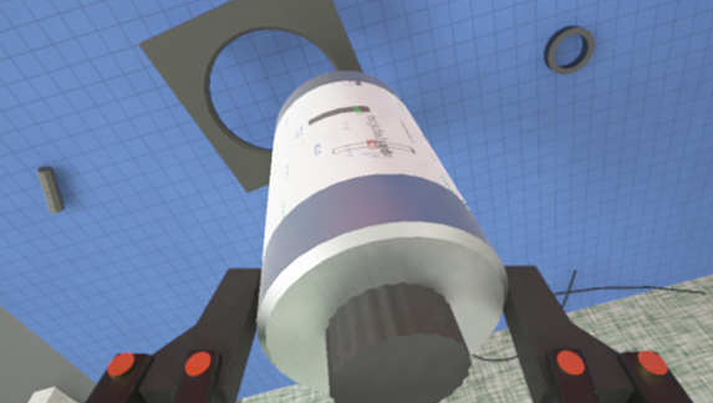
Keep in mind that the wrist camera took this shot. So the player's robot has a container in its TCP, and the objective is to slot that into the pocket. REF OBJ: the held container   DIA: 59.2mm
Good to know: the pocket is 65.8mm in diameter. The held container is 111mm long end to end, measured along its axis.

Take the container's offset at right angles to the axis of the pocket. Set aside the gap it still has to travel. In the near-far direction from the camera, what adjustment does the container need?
Move it nearer the camera.
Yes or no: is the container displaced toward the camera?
No
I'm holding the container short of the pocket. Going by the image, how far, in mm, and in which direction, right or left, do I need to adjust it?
32.4 mm, left
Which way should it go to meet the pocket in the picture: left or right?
Left
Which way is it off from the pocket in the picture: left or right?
Right
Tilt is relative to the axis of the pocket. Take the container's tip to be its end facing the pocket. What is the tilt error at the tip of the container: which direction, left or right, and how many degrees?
Left, 3°
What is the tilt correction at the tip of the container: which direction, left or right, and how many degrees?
Right, 3°
